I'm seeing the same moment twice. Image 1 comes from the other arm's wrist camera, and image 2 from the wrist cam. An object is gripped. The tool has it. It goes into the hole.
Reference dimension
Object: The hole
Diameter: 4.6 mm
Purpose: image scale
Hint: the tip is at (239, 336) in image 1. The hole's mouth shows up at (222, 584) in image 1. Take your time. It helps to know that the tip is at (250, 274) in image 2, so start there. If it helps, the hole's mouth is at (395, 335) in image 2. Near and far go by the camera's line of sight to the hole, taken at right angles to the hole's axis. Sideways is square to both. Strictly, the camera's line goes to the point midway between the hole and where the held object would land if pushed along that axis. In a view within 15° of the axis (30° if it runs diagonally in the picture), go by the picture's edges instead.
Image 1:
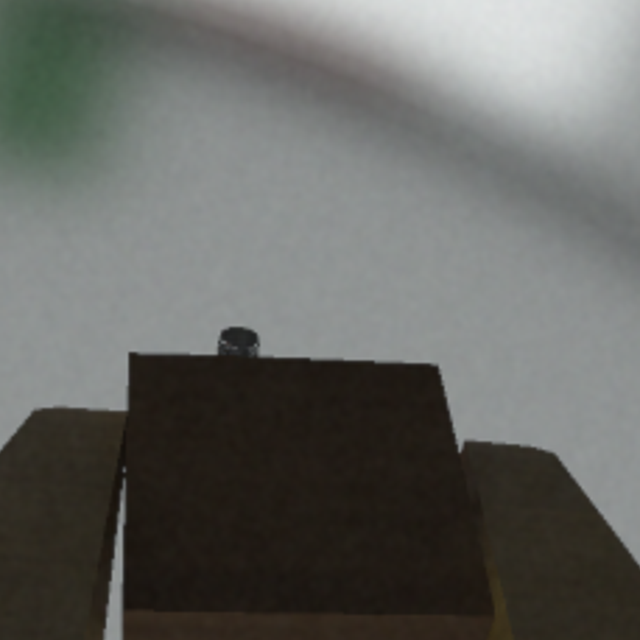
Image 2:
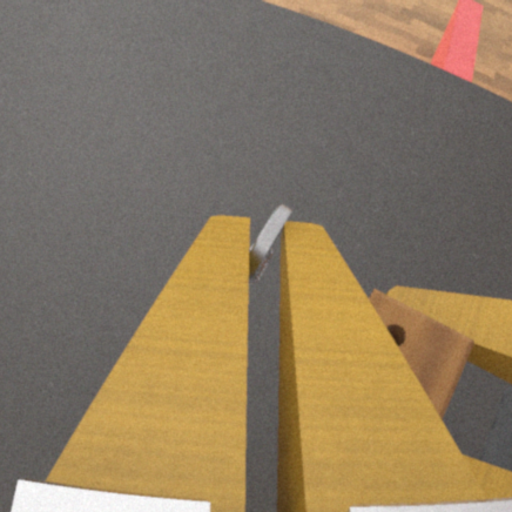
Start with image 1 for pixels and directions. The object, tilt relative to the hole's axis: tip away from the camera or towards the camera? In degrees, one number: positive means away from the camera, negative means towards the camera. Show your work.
Tip at (239, 336)
10 mm back along its center line: (229, 424)
If it were straight, that would be at (231, 415)
The difference has a component of 9.8 px towards the camera
At about 6.74 px/mm, that's 9.8 / 6.74 = 1.5 mm
Its back end leans asin(1.5 / 10) = 9° that way, so its tip points away from the camera
Answer: +9

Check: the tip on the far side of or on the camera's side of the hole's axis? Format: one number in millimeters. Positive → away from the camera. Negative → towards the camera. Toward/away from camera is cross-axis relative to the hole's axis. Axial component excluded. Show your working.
Image 1: tip at (239, 336), hole at (222, 584)
Image 2: tip at (250, 274), hole at (395, 335)
Let g be the gap along the axis, d the offset away from image 1's camera, and s the offset to the right in image 1
s ≈ -0.6 mm
In image 1 it looks -23.2 mm out along the axis: 0.66 g - 0.75 d = -23.2
In image 2 it looks -28.3 mm across the axis (down is positive): -0.9 d + 0.43 s = -28.3
Solving: g = 0.3 mm, d = 31.2 mm
Answer: +31.2
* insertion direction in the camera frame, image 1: [0.11, -0.66, -0.75]
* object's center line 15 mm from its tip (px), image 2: (262, 248)
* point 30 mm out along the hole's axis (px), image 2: (445, 285)
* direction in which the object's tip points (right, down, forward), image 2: [-0.18, 0.29, 0.94]
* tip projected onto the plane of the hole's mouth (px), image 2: (250, 275)
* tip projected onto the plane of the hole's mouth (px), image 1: (239, 333)

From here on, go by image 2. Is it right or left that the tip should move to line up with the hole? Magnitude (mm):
31.2 mm right

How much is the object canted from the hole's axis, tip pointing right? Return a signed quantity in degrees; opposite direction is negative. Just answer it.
-8

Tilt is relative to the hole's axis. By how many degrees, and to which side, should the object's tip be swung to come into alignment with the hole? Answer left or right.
8 degrees, right
